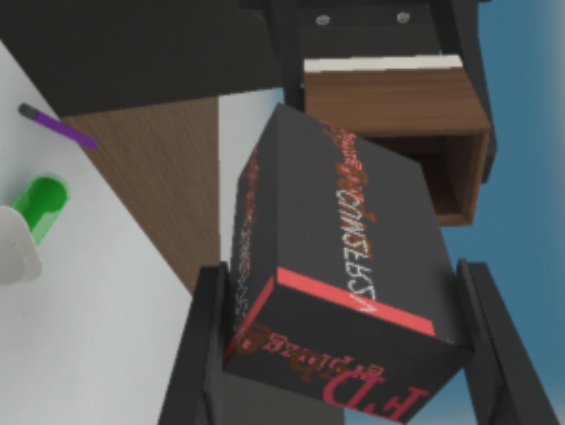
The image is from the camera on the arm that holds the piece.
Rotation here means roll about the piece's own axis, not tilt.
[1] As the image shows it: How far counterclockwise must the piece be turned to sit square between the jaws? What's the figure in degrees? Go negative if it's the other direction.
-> 27
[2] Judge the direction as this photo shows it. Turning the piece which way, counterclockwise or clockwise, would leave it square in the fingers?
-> Counterclockwise
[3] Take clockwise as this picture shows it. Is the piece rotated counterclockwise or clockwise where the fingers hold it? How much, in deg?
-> 27° clockwise
